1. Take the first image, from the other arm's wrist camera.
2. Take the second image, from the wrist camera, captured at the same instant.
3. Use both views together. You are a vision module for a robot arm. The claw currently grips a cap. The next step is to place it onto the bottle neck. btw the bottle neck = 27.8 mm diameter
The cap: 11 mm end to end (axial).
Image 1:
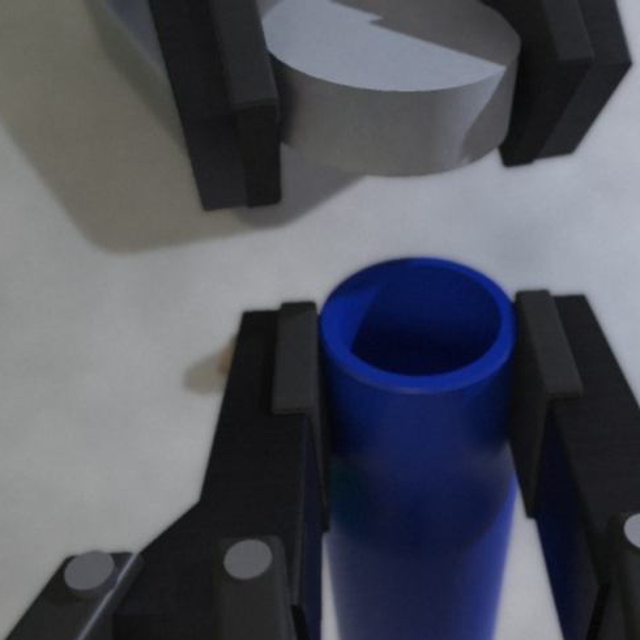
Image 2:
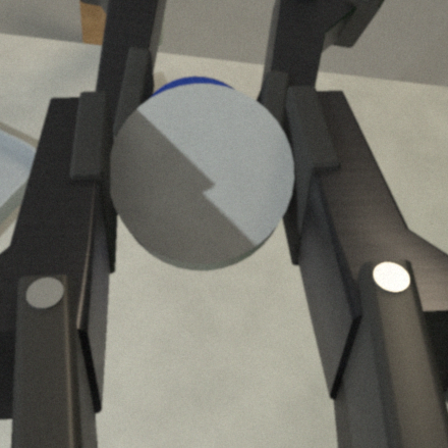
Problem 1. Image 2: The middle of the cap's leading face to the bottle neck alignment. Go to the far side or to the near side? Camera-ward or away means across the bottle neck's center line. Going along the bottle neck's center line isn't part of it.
far side
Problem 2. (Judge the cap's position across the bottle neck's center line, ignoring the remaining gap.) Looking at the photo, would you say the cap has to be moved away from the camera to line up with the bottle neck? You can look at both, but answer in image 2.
Yes
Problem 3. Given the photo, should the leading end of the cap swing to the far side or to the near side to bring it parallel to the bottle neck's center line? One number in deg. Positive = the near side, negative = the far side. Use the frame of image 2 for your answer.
+1
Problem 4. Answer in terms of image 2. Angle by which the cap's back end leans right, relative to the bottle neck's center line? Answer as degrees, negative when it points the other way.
-3
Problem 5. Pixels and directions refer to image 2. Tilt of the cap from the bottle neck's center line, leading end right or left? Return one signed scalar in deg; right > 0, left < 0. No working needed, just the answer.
+3
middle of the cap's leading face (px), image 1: (388, 114)
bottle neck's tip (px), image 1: (418, 316)
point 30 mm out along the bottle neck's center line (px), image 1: (420, 116)
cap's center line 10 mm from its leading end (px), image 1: (391, 39)
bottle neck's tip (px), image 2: (197, 130)
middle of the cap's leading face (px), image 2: (201, 185)
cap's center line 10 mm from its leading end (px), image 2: (201, 171)
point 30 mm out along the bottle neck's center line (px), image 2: (204, 77)
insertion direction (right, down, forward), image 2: [-0.05, 0.30, 0.95]
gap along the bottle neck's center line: 21 mm
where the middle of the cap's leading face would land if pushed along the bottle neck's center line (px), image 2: (197, 208)
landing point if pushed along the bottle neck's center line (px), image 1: (391, 238)
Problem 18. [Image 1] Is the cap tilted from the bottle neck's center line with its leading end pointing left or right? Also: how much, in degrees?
left, 3°
